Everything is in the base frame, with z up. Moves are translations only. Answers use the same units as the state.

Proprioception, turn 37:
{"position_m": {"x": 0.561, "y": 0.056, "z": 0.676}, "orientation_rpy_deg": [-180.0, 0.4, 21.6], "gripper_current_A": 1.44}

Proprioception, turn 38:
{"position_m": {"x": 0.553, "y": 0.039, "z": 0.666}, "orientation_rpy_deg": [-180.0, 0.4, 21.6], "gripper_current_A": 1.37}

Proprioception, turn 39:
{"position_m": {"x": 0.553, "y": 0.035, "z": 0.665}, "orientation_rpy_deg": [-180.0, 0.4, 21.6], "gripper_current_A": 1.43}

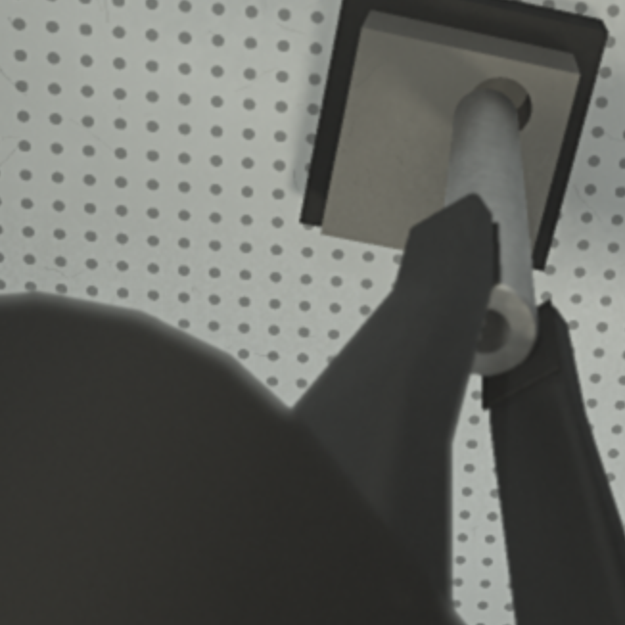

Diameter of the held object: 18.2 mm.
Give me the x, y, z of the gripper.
{"x": 0.553, "y": 0.035, "z": 0.665}
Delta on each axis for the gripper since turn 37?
{"x": -0.008, "y": -0.021, "z": -0.011}
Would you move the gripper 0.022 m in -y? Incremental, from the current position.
{"x": 0.000, "y": -0.022, "z": 0.000}
